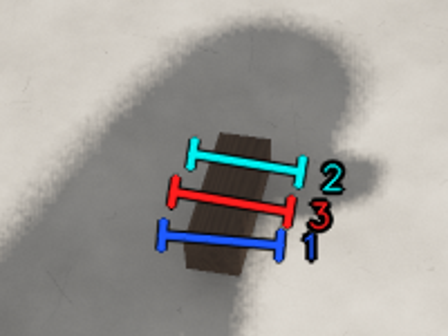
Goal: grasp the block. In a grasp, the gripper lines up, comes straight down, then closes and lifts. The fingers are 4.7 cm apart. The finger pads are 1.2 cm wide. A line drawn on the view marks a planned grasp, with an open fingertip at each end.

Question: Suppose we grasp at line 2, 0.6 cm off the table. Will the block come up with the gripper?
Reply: Yes
